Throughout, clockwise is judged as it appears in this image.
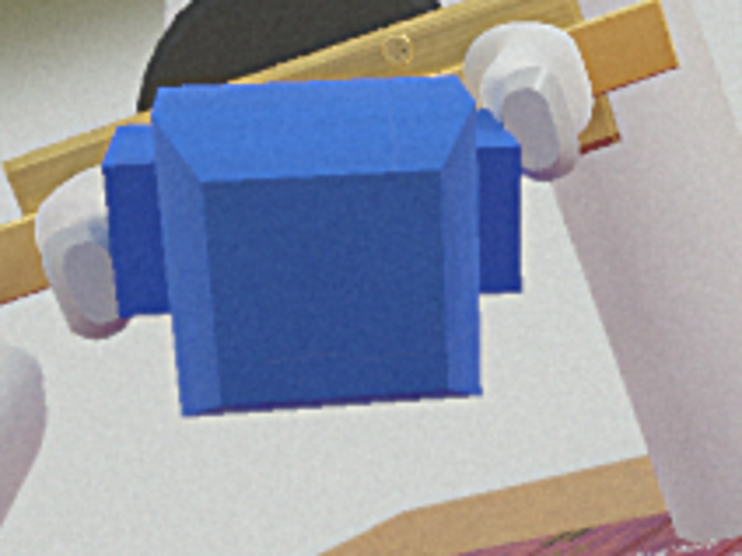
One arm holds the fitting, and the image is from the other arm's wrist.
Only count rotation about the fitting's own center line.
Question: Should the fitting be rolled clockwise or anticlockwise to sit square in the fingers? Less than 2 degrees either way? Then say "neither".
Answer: Anticlockwise
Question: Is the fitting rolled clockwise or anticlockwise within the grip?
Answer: Clockwise
